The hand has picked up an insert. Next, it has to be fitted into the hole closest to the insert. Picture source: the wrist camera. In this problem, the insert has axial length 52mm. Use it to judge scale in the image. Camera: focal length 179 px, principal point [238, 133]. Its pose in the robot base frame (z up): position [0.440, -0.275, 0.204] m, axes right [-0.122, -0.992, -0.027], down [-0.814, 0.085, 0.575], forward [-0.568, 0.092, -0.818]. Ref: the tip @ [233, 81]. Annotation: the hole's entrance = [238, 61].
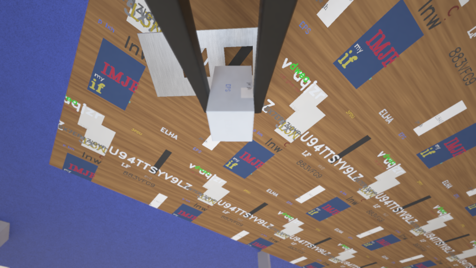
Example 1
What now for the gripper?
Tilt the insert's rear end 15 deg up in the image, pivoting on its tip. Move the insert 3.0 mm right and 3.4 mm up in the image. Then slide it straight in.
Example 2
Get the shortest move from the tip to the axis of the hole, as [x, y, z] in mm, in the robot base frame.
[3.0, -3.4, 0.0]
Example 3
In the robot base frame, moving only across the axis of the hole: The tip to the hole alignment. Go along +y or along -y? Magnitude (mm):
-y, 3.4 mm
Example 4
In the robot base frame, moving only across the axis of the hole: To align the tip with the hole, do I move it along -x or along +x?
+x
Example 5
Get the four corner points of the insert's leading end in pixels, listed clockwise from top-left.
[215, 66], [250, 66], [249, 94], [219, 94]
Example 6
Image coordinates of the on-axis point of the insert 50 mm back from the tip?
[231, 126]
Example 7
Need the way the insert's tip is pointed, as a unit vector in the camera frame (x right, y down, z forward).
[0.02, -0.76, 0.65]
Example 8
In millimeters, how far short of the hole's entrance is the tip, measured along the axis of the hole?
Unclear from nearly end-on: roughly 45 to 66 mm. A look from the side would help.
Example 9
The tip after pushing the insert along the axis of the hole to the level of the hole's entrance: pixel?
[236, 65]
